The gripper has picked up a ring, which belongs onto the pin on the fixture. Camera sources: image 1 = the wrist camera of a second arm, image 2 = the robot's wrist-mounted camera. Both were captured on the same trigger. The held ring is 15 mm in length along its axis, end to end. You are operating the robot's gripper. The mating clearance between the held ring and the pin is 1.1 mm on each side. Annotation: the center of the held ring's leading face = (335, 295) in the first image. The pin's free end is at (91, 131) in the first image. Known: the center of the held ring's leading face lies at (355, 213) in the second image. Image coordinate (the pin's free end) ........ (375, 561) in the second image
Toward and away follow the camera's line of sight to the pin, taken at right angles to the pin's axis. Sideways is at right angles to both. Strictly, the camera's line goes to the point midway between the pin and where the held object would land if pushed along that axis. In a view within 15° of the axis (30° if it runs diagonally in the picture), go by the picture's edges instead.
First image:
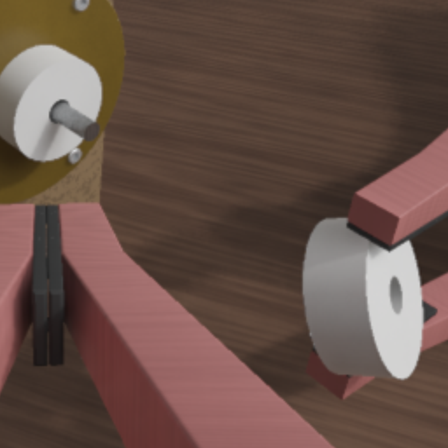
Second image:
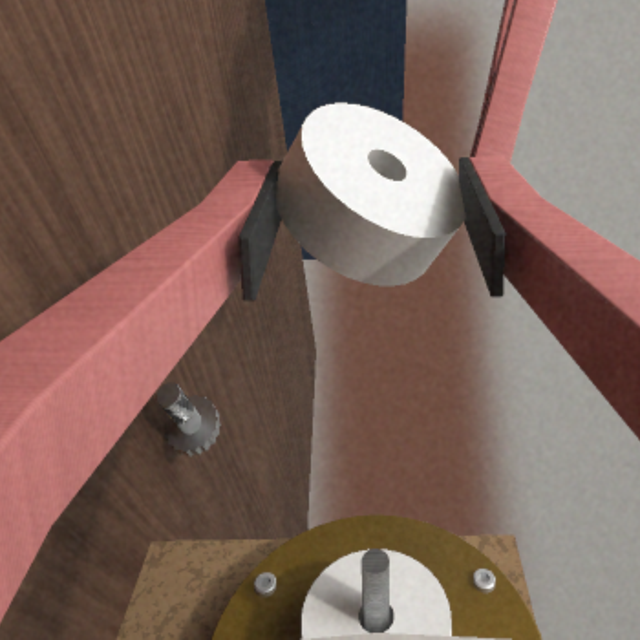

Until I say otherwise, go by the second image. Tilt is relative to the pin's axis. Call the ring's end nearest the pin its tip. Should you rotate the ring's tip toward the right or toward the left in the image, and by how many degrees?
Toward the right, 27°

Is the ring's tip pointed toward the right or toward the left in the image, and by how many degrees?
Toward the left, 27°

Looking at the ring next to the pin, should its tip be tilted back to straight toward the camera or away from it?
Its tip should be tilted back toward the camera.
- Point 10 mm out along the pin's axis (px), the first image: (111, 144)
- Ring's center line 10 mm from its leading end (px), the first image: (375, 295)
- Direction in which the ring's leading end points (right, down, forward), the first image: [-0.75, 0.14, 0.65]
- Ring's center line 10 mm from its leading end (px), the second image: (376, 181)
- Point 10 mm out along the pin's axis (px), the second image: (374, 528)
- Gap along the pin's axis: 94.5 mm
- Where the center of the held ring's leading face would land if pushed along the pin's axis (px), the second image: (363, 564)
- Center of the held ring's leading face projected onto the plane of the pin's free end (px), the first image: (93, 139)
